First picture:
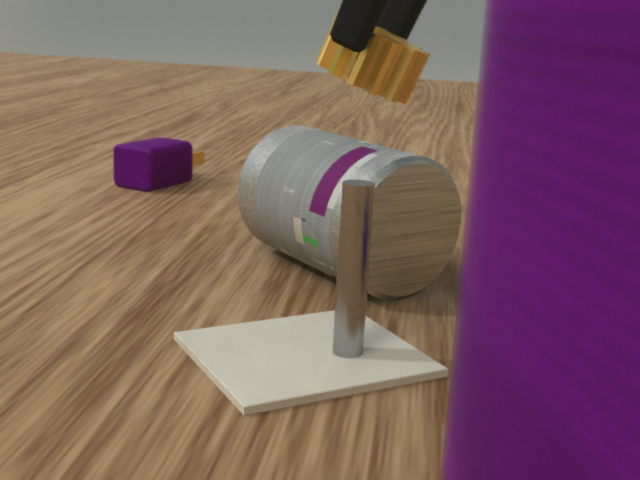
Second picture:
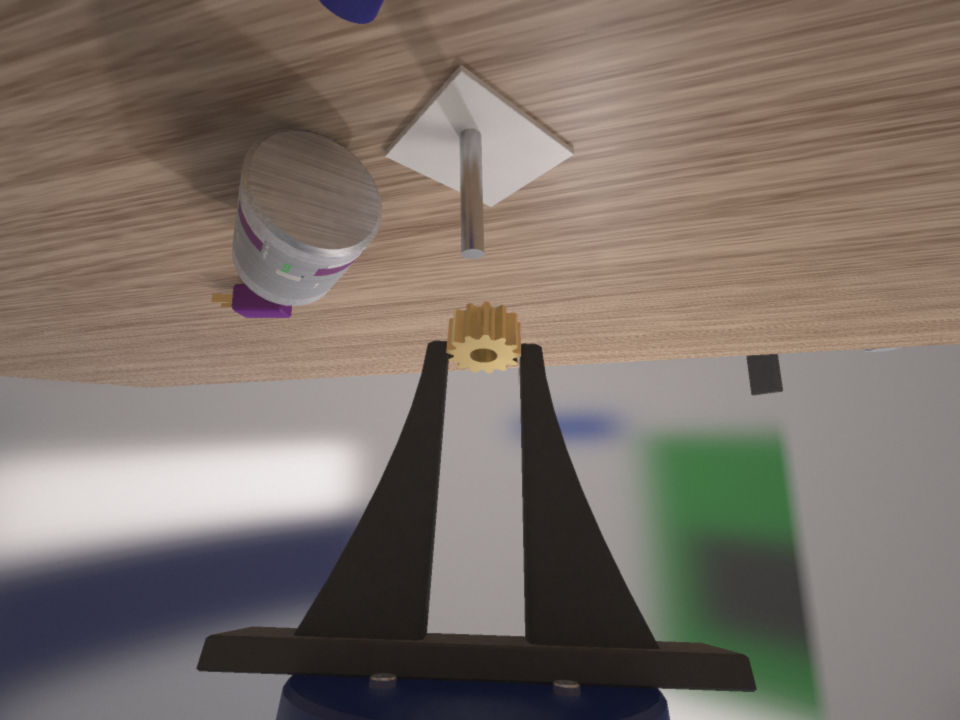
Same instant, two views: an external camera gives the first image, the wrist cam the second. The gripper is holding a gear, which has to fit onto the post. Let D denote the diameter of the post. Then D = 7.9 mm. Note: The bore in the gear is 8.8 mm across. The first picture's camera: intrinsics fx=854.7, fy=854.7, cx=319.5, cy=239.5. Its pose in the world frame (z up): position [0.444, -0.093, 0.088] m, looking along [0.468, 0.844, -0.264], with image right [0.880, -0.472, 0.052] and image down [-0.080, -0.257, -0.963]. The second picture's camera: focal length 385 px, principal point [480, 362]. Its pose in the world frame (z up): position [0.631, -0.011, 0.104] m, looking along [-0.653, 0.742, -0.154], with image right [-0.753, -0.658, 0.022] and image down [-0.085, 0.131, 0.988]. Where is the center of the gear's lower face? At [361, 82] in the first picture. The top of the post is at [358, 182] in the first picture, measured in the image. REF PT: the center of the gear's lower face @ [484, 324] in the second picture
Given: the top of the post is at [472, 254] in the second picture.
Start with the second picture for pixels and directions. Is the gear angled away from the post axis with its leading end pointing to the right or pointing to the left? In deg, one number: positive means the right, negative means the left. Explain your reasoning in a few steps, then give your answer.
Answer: Leading end at [484, 324]
10 mm back along its center line: [483, 349]
If it were straight, that would be at [485, 354]
The difference has a component of 1.6 px to the left
At about 3.12 px/mm, that's 1.6 / 3.12 = 0.5 mm
Its tail end leans asin(0.5 / 10) = 3° that way, so its leading end points to the right
=> 3
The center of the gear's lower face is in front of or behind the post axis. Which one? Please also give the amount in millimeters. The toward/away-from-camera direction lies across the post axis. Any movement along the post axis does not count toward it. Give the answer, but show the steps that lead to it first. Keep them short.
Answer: The second picture: leading end at [484, 324], post at [472, 254]
The first picture: leading end at [361, 82], post at [358, 182]
Let g be the gap along the axis, d the offset away from the second picture's camera, and s the offset to the right in the second picture
s ≈ 3.4 mm
In the second picture it looks 22.2 mm out along the axis: 0.91 g + 0.42 d - 0.01 s = 22.2
In the first picture it looks -0.8 mm across the axis (right is positive): -0.95 d - 0.3 s = -0.8
Solving: g = 24.5 mm, d = -0.2 mm
=> 0.2 mm in front
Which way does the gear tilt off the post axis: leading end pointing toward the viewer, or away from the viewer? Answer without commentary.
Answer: Away
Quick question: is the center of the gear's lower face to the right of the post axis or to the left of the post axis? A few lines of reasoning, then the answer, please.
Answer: Leading end at [484, 324], post at [472, 254]
Gap along the axis ≈ 24.5 mm
Pushed straight on, it lands at [482, 253]
Its miss has a component of 10.0 px to the right
Scale that way ≈ 2.95 px/mm
Offset = 10.0 / 2.95 = 3.4 mm
=> Right
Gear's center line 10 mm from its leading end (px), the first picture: [380, 41]
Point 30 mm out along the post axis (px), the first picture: [366, 57]
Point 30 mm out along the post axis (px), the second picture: [474, 340]
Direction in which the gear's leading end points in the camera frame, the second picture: [0.03, -0.87, 0.49]
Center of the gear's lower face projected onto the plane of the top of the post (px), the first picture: [355, 185]
